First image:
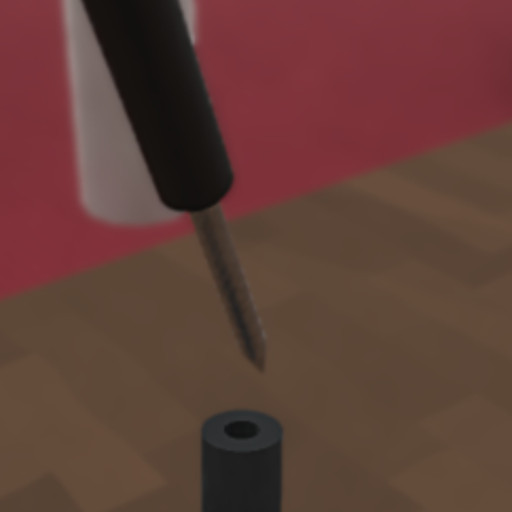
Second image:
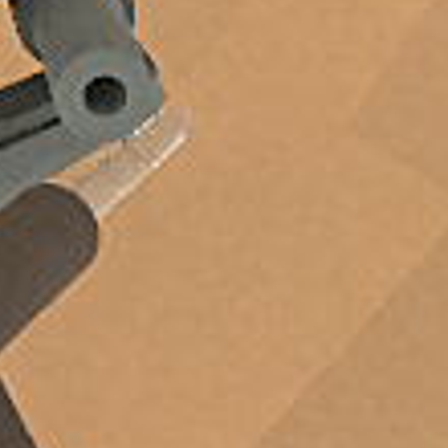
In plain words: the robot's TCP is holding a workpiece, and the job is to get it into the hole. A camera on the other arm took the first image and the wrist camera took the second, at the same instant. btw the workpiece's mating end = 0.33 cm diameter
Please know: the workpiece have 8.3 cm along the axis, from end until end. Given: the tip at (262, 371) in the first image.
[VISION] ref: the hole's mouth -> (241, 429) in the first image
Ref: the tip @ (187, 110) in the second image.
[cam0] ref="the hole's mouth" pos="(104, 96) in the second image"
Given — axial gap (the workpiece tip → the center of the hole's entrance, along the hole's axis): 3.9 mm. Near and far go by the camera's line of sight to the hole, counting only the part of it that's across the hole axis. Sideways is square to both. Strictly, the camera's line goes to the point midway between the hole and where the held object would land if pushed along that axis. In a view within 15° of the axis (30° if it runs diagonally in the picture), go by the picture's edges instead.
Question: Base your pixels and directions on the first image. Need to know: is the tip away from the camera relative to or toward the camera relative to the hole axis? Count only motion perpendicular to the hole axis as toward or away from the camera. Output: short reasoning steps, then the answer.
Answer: The first image: tip at (262, 371), hole at (241, 429)
The second image: tip at (187, 110), hole at (104, 96)
Let g be the gap along the axis, d the offset away from the first image's camera, and s the offset to the right in the first image
s ≈ 2.3 mm
In the first image it looks 6.6 mm out along the axis: 0.86 g + 0.5 d - 0.01 s = 6.6
In the second image it looks 6.5 mm across the axis (right is positive): 1.0 d = 6.5
Solving: g = 3.9 mm, d = 6.5 mm
Answer: Away

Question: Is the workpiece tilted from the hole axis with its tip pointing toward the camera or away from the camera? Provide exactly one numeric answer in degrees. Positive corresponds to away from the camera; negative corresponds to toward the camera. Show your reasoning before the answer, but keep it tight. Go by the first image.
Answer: If it were straight, the workpiece would be seen about 63° from end-on
It's seen about 37° from end-on
Its tail end leans 63 - 37 = 26° toward the camera, so its tip points away from the camera
Answer: 26
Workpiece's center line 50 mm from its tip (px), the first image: (137, 20)
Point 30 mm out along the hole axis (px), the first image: (242, 168)
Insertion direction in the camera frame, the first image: [0.00, 0.94, 0.35]
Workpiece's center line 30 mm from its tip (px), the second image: (57, 226)
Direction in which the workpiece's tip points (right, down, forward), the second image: [0.48, -0.20, 0.85]
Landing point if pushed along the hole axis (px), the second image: (180, 94)
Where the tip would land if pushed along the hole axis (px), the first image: (262, 401)
